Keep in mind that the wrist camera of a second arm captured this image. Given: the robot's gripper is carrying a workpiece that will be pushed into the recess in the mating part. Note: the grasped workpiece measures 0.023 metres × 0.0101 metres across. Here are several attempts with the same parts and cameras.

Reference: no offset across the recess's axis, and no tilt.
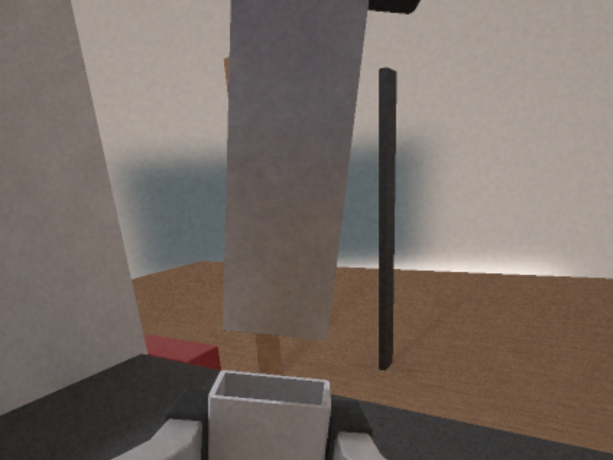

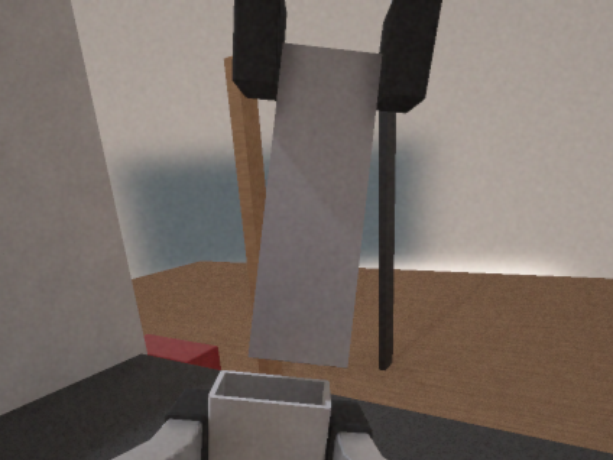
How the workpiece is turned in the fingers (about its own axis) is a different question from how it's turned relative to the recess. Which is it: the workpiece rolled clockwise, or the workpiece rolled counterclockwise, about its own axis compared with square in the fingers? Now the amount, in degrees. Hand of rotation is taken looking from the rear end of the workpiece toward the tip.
0°

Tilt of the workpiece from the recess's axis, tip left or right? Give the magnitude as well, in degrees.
Left, 1°

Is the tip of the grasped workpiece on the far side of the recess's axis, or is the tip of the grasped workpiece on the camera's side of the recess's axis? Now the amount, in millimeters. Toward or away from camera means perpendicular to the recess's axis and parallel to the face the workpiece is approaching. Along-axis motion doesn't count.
Far side, 2.0 mm

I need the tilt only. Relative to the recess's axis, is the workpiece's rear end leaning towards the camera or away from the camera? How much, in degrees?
Away, 22°

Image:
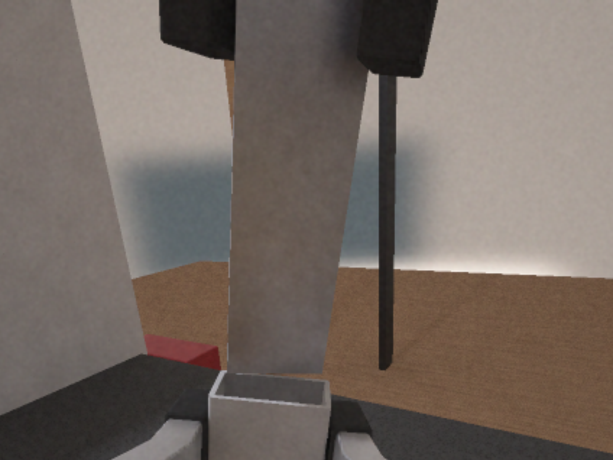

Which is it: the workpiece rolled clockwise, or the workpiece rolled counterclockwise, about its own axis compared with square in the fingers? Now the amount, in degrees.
Counterclockwise, 24°

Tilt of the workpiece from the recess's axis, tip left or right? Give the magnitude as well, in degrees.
Left, 1°

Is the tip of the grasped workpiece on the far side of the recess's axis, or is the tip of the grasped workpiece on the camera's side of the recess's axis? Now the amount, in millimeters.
Far side, 5.6 mm

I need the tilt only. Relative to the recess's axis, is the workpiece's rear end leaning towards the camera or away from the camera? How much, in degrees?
Towards, 7°

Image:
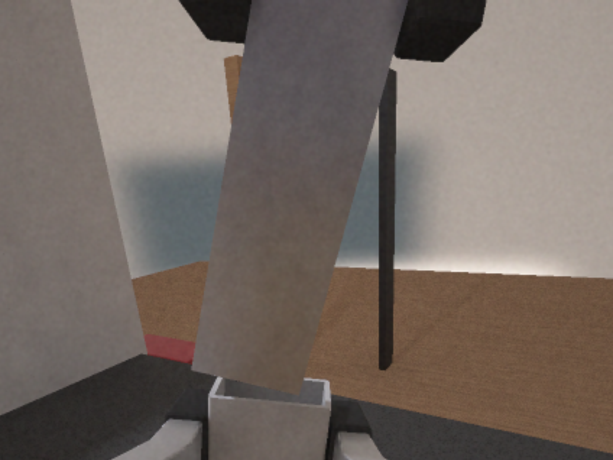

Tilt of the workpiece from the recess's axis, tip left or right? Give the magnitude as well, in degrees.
Left, 9°

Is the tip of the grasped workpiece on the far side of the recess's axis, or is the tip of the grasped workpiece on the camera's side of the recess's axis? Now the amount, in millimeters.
Camera's side, 7.2 mm

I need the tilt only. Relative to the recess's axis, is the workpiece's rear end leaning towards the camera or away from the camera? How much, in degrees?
Towards, 1°

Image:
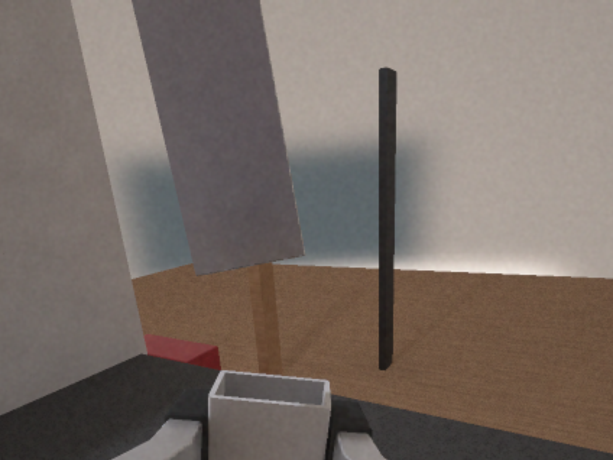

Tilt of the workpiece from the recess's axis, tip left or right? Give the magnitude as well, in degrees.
Right, 15°

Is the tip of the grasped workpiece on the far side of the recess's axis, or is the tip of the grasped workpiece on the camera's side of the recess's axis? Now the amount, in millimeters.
Far side, 0.8 mm

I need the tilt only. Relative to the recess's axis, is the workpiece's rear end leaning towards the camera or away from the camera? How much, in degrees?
Away, 11°

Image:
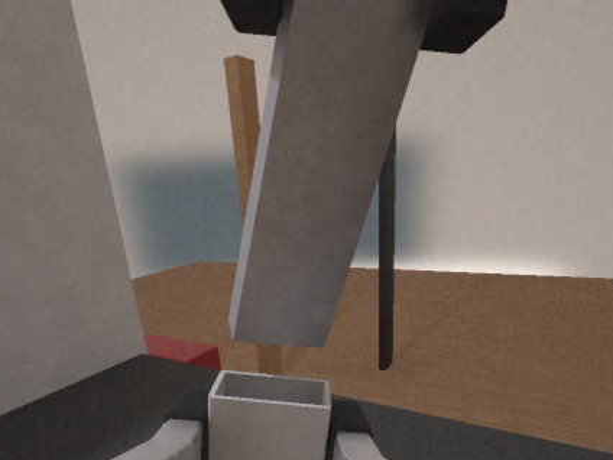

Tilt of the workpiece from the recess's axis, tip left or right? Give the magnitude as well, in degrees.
Left, 8°

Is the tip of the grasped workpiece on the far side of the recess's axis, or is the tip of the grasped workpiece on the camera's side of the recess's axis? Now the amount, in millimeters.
Far side, 8.1 mm

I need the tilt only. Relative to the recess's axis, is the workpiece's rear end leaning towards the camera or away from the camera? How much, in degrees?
Towards, 11°

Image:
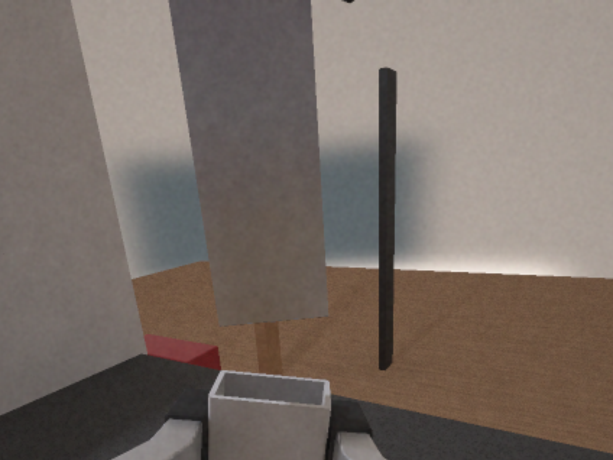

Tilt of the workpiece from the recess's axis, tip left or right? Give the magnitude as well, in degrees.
Right, 10°

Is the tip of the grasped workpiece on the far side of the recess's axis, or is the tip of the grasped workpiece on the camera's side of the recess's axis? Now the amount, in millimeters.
Camera's side, 2.4 mm

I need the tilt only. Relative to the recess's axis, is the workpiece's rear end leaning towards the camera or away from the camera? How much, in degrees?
0°
